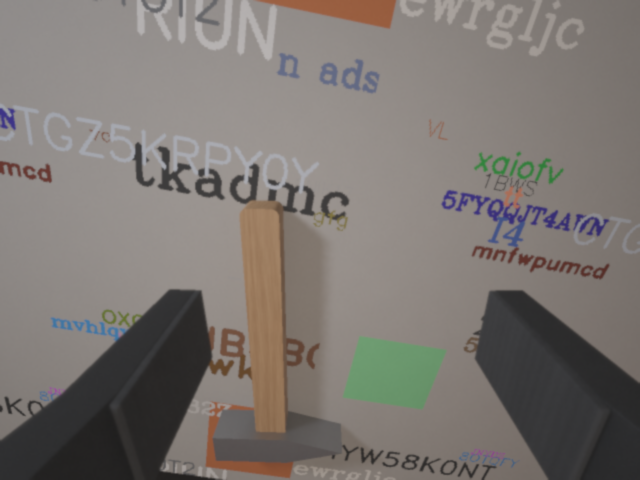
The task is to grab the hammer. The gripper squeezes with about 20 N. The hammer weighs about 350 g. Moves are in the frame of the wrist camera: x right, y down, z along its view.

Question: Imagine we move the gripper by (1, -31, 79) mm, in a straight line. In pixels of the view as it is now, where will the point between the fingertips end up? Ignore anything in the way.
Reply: (334, 216)

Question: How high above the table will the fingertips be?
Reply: 31 mm

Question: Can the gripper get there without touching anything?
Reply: Yes.

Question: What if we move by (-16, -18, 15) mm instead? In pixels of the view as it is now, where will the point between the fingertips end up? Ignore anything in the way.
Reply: (284, 246)

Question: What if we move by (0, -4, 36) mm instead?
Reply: (335, 285)

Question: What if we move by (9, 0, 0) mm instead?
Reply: (382, 325)
